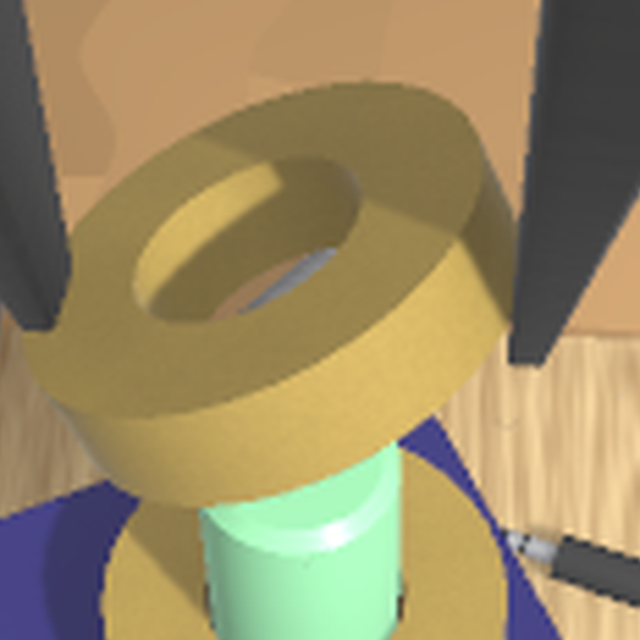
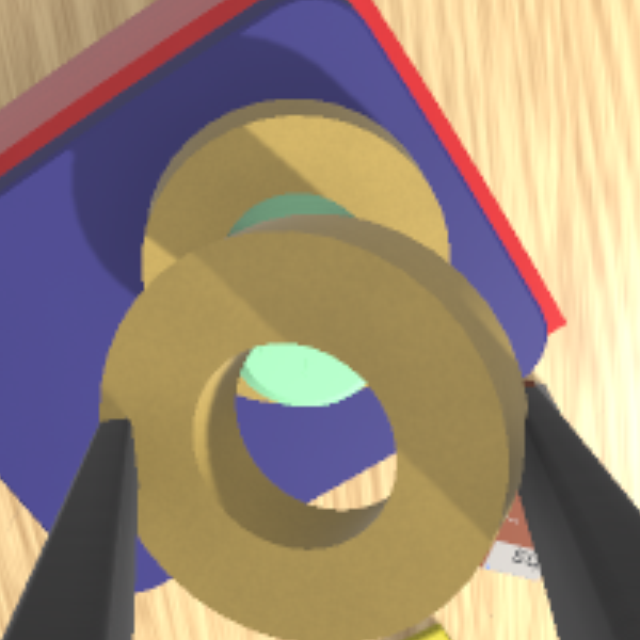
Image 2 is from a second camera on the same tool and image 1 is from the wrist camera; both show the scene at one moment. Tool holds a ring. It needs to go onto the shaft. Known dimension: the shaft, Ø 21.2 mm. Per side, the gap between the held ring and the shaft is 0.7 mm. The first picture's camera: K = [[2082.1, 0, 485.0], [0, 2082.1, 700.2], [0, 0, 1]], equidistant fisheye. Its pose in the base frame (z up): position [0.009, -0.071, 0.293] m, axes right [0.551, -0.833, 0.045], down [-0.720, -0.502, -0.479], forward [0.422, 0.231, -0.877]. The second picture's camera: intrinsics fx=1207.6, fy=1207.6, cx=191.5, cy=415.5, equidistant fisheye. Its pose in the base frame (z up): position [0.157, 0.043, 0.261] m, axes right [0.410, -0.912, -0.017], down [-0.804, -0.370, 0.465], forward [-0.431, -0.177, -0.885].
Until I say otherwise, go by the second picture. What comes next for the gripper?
Tilt the ring's rear end 22° to the right and 13° away from the viewer, pivoting on its leading end. Shift the ring 0.6 mm to the left. Then push it straight on.
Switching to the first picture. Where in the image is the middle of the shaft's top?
[297, 457]
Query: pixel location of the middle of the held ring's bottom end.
[296, 328]
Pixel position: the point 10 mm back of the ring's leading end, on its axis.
[252, 248]
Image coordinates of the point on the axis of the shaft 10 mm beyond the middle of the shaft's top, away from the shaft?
[294, 398]
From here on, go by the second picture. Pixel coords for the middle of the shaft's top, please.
[309, 339]
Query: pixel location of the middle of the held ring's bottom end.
[328, 415]
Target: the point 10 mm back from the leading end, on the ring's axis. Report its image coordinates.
[296, 445]
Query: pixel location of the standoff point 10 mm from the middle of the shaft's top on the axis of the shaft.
[315, 373]
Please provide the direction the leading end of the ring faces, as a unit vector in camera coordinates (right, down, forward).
[0.43, -0.30, 0.85]
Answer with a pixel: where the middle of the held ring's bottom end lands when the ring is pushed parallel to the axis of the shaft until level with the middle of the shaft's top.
[314, 338]
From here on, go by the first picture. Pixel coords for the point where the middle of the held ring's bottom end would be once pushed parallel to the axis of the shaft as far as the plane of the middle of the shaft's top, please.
[302, 458]
